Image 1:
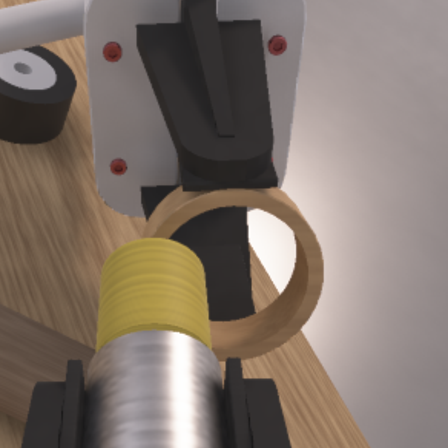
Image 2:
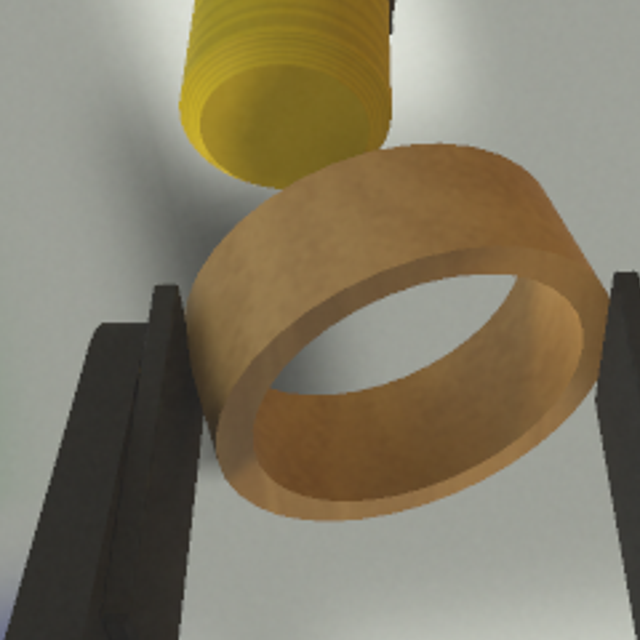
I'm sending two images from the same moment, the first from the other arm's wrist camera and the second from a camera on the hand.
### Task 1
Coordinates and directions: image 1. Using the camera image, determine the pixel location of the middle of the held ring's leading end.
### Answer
[231, 280]

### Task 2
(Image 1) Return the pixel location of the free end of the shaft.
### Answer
[152, 272]

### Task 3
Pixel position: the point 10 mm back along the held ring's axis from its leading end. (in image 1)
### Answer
[225, 261]

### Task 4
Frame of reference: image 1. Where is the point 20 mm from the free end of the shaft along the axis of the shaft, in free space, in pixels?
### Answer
[151, 208]

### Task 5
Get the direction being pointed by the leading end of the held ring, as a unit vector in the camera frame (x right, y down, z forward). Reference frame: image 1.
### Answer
[-0.01, 0.42, -0.91]

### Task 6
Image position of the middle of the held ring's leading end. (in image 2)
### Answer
[375, 290]

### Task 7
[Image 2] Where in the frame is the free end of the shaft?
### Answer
[284, 130]

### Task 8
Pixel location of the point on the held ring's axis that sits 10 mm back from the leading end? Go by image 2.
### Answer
[412, 373]

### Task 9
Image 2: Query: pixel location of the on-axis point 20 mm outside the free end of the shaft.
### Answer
[274, 309]

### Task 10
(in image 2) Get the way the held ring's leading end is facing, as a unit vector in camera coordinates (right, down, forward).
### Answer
[-0.32, -0.67, 0.67]

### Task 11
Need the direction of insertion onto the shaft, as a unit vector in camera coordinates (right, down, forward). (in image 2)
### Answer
[-0.01, -0.71, 0.70]

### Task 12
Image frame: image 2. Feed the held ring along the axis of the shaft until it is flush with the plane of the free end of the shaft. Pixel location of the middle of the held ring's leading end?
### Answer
[374, 244]

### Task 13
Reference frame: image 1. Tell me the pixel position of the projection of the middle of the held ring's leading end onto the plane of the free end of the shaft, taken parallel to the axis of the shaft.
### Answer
[233, 300]

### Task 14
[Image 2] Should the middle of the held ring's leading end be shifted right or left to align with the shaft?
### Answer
Left

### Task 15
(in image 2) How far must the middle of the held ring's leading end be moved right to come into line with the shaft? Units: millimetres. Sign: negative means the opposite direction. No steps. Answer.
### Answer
-8

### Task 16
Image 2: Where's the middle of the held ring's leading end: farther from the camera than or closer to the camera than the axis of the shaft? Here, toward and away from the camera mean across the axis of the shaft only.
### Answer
Farther

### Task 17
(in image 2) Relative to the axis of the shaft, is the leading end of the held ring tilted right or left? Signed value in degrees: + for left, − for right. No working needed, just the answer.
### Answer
18.1

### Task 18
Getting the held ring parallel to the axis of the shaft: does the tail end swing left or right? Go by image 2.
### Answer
Left

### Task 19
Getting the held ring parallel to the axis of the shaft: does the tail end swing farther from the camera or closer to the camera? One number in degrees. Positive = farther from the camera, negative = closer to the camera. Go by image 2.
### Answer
1.4

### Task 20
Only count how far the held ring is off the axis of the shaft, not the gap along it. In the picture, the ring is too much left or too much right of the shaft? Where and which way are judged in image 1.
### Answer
Too much right
